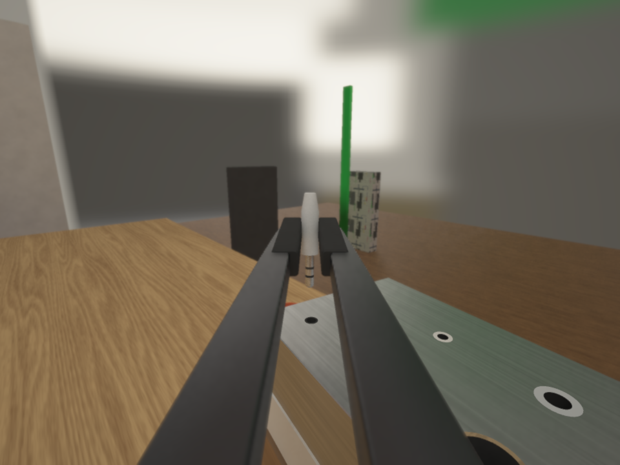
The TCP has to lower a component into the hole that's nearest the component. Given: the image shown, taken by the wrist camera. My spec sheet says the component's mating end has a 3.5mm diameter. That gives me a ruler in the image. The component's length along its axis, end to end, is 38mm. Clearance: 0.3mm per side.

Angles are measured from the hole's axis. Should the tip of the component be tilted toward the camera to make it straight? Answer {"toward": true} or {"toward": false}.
{"toward": false}

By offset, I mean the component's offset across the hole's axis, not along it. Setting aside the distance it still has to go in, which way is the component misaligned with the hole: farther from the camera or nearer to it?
Nearer

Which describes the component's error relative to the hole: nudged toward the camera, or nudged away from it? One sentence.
It's nudged toward the camera.

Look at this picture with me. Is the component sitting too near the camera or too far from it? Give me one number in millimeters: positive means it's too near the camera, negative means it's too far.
+3 mm

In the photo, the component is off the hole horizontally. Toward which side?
The left side
